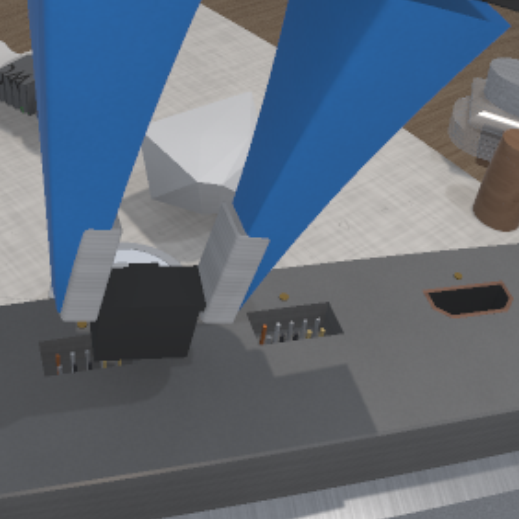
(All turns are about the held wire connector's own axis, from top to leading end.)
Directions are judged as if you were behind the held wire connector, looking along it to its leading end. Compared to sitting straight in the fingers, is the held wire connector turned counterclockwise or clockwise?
Clockwise

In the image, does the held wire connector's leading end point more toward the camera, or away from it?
Away
